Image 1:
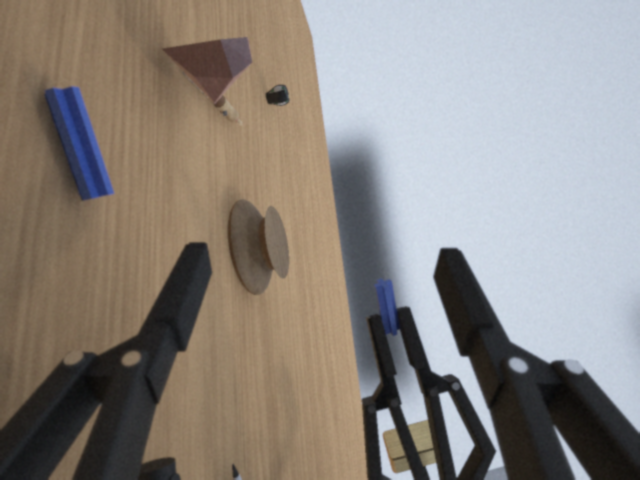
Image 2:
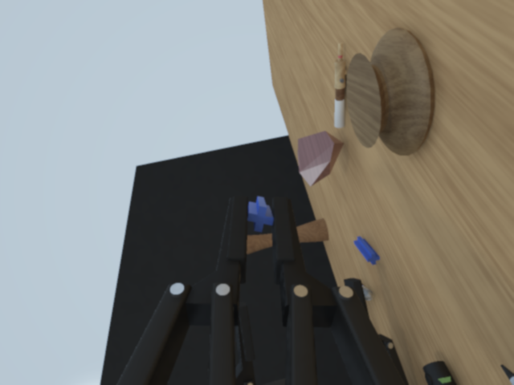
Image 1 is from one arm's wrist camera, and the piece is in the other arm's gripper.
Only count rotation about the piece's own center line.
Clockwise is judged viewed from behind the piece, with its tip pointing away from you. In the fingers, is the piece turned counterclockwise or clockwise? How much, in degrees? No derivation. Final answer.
clockwise, 10°

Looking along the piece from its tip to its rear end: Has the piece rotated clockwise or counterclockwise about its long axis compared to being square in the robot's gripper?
counterclockwise
